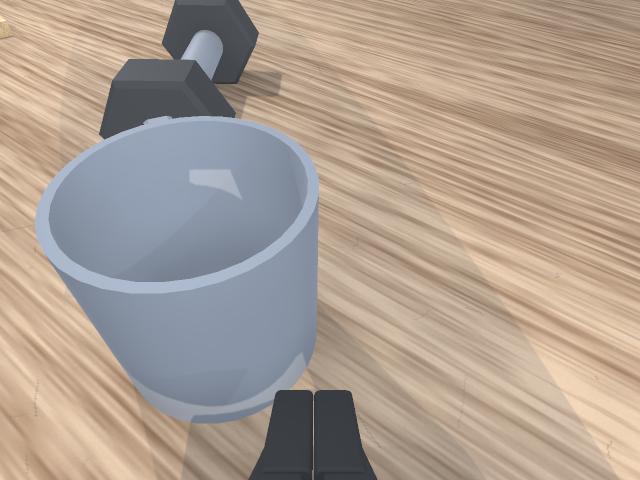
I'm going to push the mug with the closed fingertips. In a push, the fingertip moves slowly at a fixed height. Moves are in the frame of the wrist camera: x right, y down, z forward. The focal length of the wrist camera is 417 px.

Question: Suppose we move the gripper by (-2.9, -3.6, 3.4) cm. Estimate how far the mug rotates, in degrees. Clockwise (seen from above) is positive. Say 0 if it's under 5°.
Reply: 0

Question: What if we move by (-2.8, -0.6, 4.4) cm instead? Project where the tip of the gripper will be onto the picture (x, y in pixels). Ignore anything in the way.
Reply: (235, 351)

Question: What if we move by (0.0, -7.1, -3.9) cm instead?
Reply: (309, 76)
